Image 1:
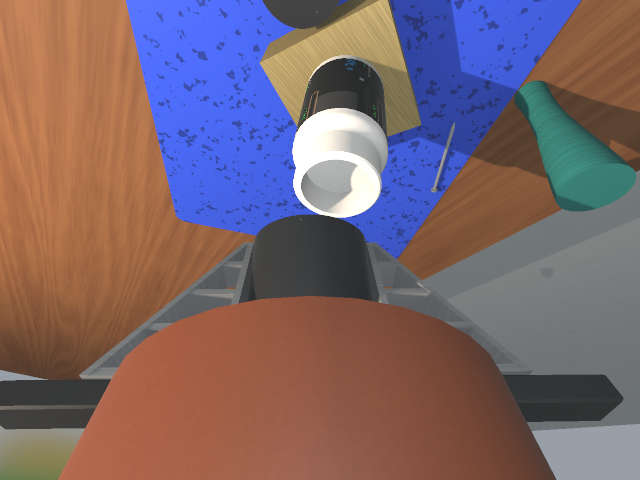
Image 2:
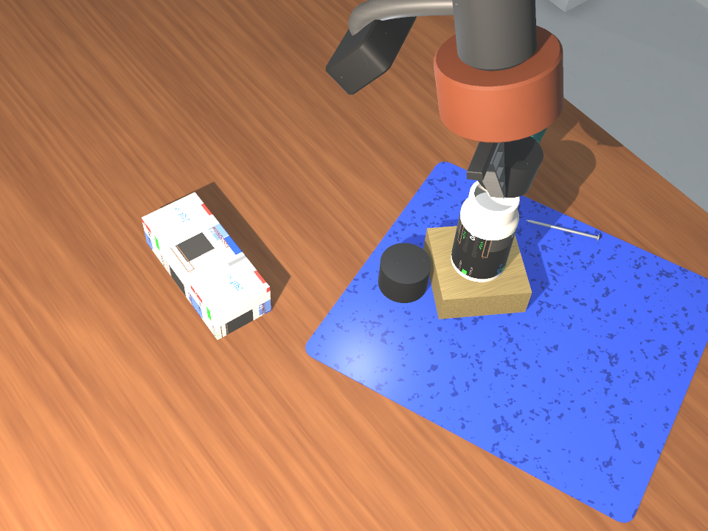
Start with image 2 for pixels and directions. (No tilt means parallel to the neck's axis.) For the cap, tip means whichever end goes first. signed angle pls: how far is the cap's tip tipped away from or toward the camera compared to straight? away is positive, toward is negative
-5.8°

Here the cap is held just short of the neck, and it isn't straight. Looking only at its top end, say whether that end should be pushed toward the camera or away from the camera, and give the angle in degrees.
Toward the camera, 5.8°

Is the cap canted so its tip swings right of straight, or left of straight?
Left

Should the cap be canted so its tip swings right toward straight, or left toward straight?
Right

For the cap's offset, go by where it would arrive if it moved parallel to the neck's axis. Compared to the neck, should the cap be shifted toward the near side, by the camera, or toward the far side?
Toward the far side, 8 mm.

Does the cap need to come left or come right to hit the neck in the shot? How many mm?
Left, 2 mm

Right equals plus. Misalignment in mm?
2 mm

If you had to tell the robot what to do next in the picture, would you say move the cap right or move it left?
I'd say move it left.
